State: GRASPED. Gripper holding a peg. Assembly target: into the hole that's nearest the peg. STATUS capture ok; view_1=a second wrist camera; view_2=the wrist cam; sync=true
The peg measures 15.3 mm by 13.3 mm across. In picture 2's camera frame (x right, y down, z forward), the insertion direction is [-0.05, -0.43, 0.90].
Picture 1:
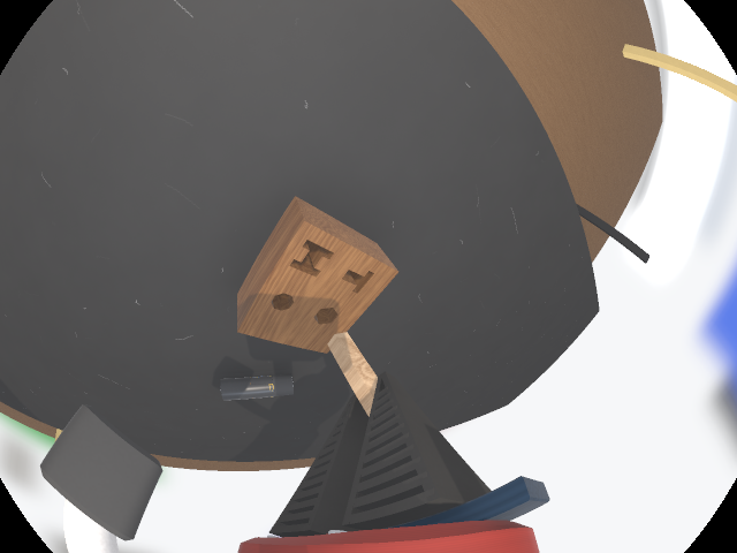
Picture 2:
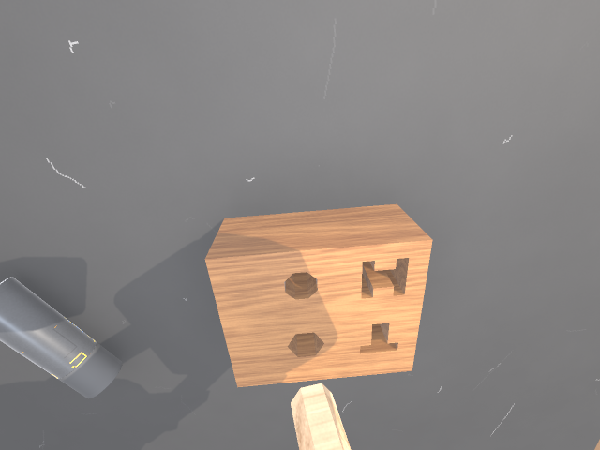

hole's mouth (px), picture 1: (326, 316)
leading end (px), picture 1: (339, 341)
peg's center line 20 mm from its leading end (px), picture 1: (354, 365)
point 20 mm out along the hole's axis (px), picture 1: (334, 340)
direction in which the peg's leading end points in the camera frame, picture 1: [-0.45, -0.46, 0.76]
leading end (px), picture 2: (311, 397)
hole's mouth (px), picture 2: (305, 345)
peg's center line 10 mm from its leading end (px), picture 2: (319, 426)
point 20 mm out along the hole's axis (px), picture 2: (309, 390)
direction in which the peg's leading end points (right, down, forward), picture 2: [-0.22, -0.41, 0.89]
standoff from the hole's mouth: 20.6 mm
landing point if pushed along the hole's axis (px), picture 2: (307, 350)
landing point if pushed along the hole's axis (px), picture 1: (330, 317)

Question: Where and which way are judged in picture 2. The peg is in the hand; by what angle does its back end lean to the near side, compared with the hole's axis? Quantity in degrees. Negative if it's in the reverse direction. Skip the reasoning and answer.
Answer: 0

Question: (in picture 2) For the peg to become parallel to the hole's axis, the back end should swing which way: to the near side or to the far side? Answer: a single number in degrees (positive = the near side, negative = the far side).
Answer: 0

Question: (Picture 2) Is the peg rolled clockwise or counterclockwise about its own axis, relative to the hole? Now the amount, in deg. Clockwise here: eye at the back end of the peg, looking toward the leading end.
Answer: 2° clockwise

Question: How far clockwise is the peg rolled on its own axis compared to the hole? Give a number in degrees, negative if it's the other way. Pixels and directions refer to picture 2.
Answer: 2

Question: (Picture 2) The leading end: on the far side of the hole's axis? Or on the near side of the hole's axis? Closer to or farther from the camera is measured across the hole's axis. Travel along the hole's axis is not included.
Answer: far side

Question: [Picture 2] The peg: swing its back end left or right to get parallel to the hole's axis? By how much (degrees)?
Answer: 10° left

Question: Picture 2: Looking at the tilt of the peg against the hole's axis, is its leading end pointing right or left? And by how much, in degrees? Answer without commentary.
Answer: 10° left
